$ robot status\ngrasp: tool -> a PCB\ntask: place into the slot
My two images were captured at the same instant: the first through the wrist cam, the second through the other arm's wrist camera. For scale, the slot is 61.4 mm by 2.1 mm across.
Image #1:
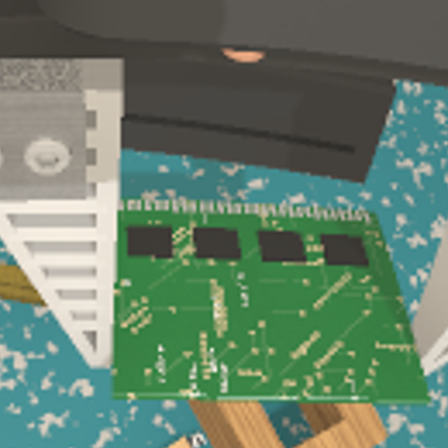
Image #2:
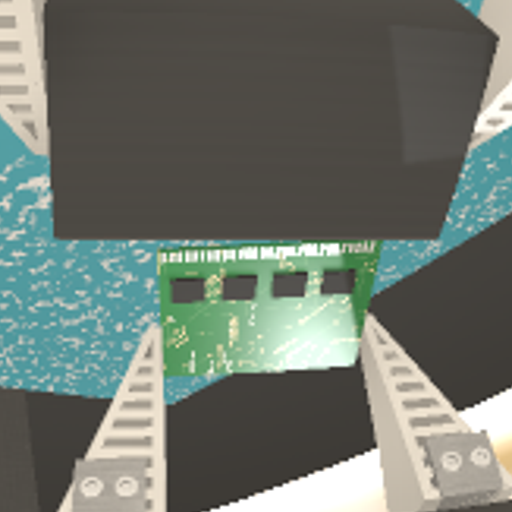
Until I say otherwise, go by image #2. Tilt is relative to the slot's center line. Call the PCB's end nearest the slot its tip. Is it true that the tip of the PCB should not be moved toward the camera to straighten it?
Yes

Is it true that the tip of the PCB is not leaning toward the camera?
No

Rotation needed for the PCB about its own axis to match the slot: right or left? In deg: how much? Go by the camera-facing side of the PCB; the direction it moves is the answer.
right, 2°

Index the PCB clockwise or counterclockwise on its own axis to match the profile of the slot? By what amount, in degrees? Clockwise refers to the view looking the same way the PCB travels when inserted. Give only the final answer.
clockwise, 2°

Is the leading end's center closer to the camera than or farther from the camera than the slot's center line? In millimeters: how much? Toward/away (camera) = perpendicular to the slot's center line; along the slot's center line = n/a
farther, 7 mm

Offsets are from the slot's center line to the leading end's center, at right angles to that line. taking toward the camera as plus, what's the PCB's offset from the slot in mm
-7 mm

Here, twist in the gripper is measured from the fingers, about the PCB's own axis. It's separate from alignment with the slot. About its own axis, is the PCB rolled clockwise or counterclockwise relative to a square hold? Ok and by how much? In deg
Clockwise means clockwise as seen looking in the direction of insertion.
0°
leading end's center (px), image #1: (247,204)
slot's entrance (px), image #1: (230,129)
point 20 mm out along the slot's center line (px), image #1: (232,179)
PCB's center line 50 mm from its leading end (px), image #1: (276,388)
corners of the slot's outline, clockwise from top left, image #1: (104,111), (354,146), (352,153), (103,118)
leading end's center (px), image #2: (272,244)
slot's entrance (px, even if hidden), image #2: (271,194)
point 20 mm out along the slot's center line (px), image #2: (260,259)
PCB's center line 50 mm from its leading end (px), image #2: (260,365)
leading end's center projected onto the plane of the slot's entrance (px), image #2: (283,179)
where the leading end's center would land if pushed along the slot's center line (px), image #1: (244,154)
